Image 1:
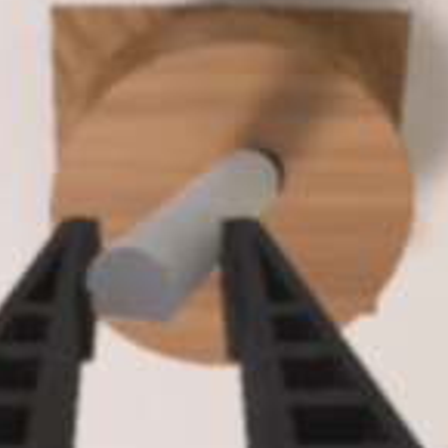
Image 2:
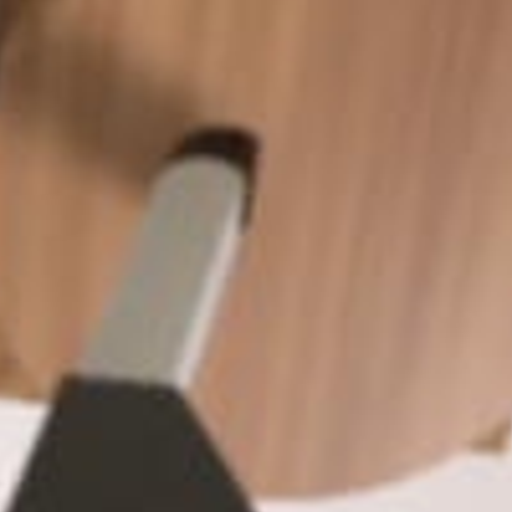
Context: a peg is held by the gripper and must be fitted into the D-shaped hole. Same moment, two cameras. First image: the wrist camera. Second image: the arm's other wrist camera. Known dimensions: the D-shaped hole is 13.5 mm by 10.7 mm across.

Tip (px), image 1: [246, 180]
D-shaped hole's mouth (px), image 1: [253, 177]
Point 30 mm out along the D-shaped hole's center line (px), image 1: [267, 250]
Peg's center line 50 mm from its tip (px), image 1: [174, 249]
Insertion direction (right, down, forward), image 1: [0.00, -0.46, 0.89]
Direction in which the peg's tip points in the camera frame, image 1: [0.30, -0.24, 0.92]
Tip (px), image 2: [207, 205]
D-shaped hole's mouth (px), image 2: [221, 179]
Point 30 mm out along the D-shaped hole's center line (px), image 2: [238, 273]
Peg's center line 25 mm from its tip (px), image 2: [157, 343]
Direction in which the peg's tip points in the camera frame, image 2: [0.26, -0.68, 0.69]
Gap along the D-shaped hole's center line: 4.9 mm
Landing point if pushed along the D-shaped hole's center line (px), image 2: [205, 192]
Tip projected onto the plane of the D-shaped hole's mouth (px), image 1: [244, 170]
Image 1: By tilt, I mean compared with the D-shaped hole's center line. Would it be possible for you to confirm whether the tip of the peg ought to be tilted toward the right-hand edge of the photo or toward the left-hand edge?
It ought to be tilted toward the left-hand edge.
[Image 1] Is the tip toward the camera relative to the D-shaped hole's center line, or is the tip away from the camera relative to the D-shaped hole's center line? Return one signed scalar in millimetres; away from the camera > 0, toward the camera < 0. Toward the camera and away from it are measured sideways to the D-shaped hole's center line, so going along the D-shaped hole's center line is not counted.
-1.9
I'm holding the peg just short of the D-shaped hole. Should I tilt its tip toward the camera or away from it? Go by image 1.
Toward the camera.
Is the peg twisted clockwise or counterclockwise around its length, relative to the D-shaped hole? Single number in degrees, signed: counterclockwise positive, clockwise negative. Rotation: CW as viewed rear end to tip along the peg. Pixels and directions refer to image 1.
+0.4
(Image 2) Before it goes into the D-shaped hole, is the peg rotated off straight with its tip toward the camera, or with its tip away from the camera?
It's rotated with its tip toward the camera.
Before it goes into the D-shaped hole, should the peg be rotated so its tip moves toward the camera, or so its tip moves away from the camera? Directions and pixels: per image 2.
It should be rotated so its tip moves away from the camera.
